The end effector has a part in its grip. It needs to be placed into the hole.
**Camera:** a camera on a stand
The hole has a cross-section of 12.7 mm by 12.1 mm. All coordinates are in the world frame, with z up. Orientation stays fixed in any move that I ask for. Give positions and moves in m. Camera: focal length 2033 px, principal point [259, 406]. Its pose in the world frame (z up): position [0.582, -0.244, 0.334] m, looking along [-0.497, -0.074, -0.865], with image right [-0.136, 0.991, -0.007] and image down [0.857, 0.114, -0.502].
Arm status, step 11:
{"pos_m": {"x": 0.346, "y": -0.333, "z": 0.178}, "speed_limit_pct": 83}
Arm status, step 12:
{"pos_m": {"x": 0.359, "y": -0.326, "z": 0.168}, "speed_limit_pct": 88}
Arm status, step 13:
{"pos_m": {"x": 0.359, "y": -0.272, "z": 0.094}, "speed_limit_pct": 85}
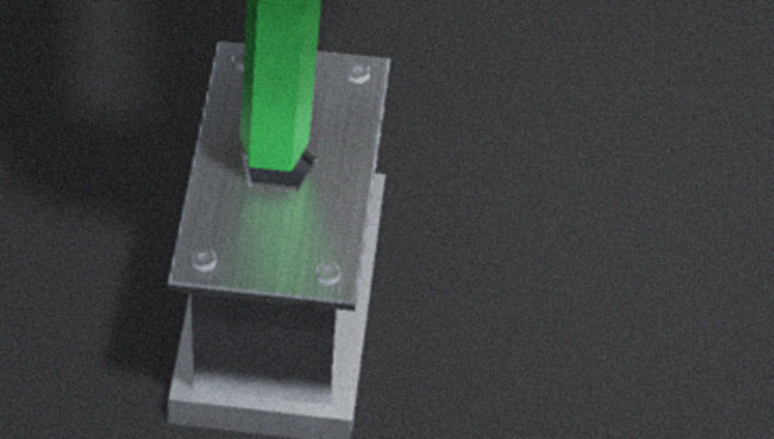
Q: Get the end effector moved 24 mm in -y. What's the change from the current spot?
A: {"x": 0.000, "y": -0.024, "z": 0.000}
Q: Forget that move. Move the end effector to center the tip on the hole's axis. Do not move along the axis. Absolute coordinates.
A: {"x": 0.359, "y": -0.271, "z": 0.094}
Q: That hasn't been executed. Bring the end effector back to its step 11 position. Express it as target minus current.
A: {"x": -0.013, "y": -0.061, "z": 0.084}
